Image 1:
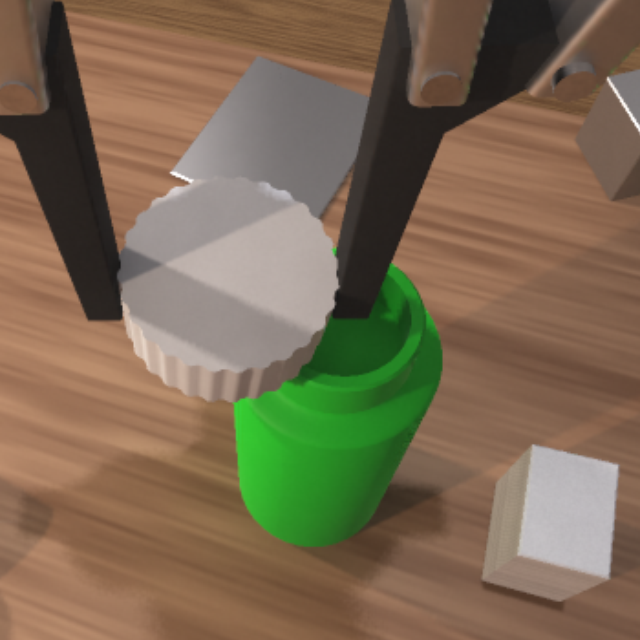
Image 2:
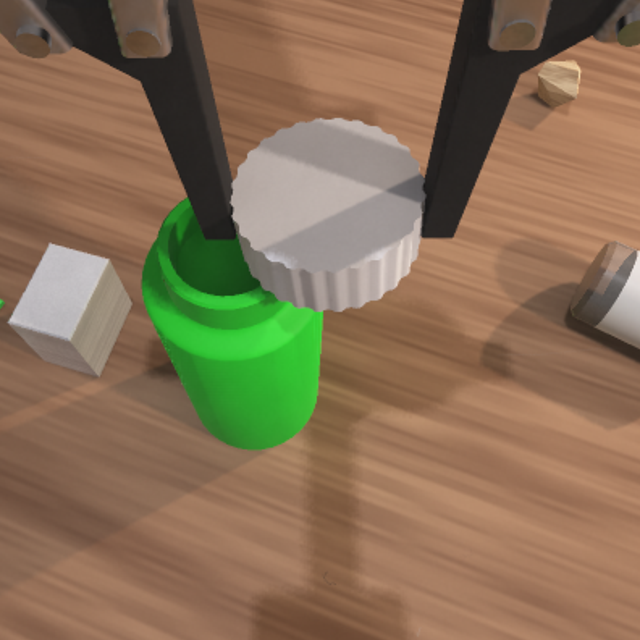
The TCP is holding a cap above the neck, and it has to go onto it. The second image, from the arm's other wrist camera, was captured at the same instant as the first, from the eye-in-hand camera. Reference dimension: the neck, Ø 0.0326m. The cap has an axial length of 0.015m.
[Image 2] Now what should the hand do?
Tilt the cap's upper end 5° right and 4° towards the camera, pivoting on its lower end. Move the cap 22.9 mm left and 1.8 mm away from the camera. Then slide it straight on.
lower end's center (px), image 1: (224, 307)
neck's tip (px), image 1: (341, 315)
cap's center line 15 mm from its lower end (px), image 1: (228, 270)
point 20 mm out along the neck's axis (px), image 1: (353, 258)
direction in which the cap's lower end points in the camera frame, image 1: [0.00, 0.35, 0.94]
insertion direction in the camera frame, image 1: [0.08, 0.42, 0.91]
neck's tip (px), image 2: (227, 242)
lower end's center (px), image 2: (330, 233)
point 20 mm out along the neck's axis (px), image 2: (217, 192)
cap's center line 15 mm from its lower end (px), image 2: (326, 190)
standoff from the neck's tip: 4.2 mm
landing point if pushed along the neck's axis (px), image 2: (329, 243)
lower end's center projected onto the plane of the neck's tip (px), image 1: (225, 318)

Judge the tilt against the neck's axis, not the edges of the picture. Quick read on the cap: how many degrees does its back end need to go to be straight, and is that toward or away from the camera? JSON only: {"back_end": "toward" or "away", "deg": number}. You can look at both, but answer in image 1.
{"back_end": "away", "deg": 4}

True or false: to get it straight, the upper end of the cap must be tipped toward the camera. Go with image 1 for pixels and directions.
False
